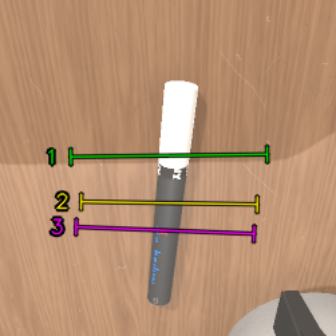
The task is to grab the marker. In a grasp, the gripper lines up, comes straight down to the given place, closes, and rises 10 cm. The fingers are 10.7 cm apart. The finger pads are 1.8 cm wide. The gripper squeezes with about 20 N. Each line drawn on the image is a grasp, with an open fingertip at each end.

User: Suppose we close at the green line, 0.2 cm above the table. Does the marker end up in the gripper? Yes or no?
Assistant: Yes
